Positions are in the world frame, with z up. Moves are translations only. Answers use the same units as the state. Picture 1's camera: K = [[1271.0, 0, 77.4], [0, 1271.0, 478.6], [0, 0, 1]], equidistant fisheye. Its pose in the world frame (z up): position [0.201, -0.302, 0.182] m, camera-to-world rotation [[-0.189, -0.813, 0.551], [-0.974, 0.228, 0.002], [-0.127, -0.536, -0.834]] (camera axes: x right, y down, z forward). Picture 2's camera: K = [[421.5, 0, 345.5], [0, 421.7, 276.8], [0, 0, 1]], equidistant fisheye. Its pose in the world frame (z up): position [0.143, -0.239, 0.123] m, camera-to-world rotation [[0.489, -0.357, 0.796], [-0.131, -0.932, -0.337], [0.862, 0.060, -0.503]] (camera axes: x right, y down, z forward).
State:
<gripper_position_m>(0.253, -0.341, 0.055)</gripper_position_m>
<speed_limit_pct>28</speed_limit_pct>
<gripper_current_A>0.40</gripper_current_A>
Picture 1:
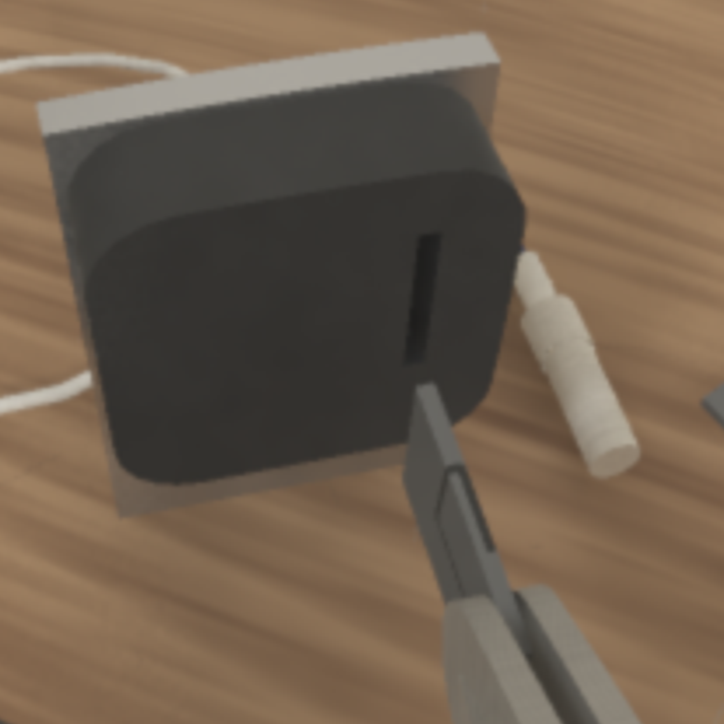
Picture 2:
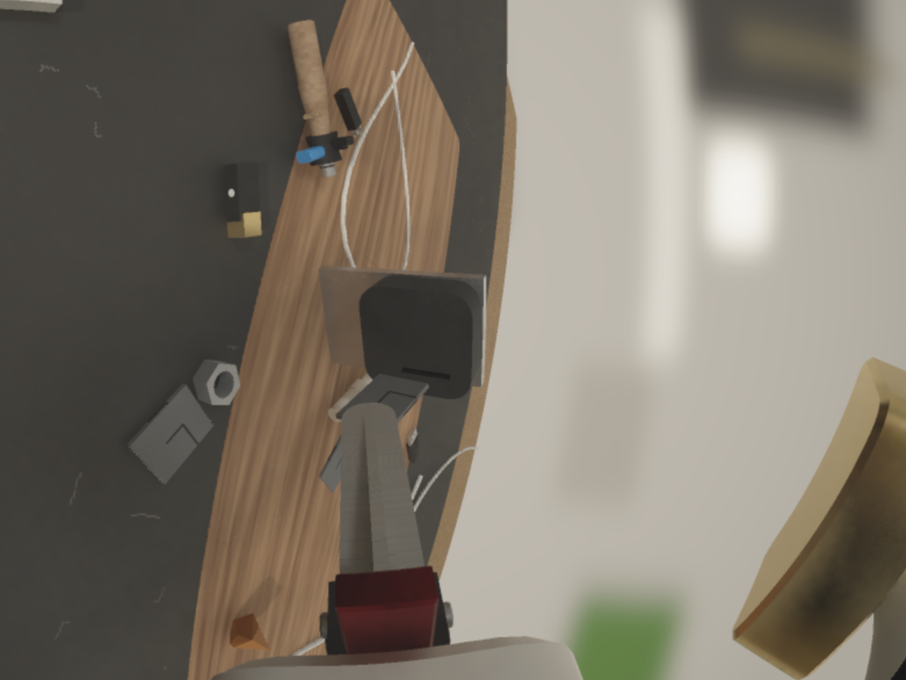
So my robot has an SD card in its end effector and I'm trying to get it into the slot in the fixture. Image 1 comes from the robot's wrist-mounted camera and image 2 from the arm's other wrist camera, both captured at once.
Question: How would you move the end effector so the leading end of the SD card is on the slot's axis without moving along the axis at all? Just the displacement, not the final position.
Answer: (0.000, -0.005, 0.003)

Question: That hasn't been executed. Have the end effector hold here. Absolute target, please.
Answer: (0.253, -0.341, 0.055)
